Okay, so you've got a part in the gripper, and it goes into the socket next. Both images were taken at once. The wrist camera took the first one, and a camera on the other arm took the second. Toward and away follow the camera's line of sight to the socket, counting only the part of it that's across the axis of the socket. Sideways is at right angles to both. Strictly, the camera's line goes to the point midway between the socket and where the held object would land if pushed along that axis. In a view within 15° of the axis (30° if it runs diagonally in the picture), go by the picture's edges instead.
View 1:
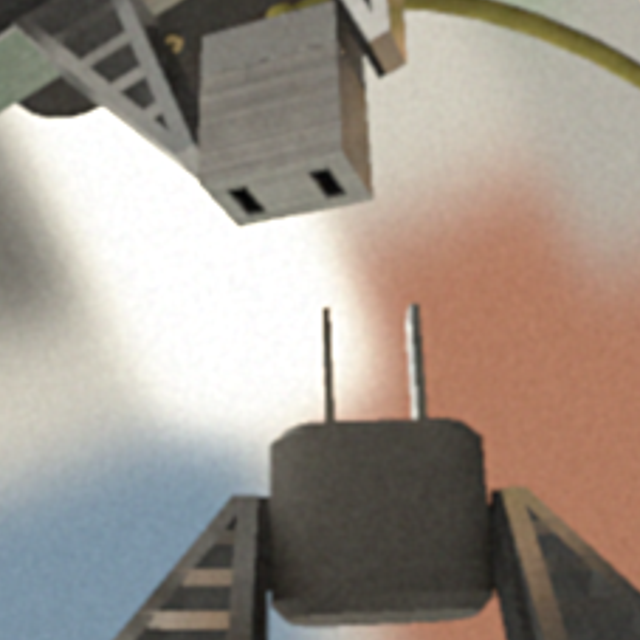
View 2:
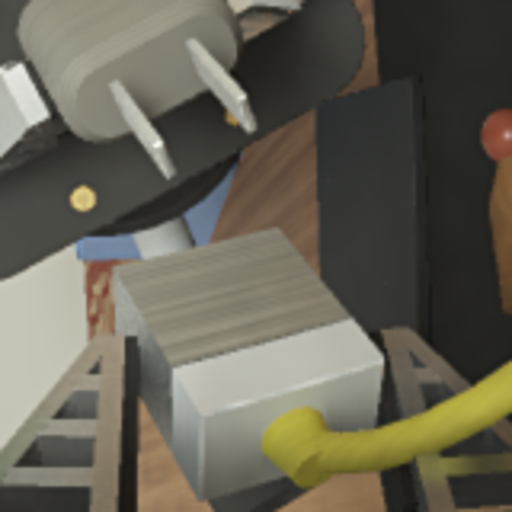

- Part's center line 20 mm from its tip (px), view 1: [376, 443]
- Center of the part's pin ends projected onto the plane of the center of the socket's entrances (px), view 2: [255, 198]
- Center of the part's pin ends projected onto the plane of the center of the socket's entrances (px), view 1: [364, 220]
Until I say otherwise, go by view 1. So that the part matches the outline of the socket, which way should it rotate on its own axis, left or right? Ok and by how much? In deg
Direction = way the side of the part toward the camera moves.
21 deg left
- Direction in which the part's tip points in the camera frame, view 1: [-0.01, -0.87, 0.49]
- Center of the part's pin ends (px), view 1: [369, 312]
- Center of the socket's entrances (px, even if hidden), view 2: [197, 291]
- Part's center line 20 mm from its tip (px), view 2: [154, 71]
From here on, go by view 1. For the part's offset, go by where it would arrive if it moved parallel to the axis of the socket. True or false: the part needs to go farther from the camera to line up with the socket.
False
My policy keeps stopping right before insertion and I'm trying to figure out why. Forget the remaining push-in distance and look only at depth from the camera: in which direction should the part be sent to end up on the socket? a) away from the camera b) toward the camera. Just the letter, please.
b
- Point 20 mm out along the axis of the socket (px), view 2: [142, 208]
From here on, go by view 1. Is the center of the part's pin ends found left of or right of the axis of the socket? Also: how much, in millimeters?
11.4 mm right
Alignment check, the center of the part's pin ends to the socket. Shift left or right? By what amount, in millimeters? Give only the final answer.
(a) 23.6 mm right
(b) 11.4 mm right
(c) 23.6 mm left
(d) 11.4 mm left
d
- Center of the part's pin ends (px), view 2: [207, 138]
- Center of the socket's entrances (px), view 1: [286, 192]
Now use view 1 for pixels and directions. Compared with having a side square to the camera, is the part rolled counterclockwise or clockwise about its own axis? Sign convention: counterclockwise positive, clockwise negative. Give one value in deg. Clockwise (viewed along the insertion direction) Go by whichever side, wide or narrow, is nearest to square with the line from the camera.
-4
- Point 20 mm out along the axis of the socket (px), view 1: [288, 318]
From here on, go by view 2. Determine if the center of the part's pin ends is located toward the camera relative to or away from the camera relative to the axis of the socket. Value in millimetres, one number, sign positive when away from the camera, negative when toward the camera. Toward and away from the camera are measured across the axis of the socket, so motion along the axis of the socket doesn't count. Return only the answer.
-7.0
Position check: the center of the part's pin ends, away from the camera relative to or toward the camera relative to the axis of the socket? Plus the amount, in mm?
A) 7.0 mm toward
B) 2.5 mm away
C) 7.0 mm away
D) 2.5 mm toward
A
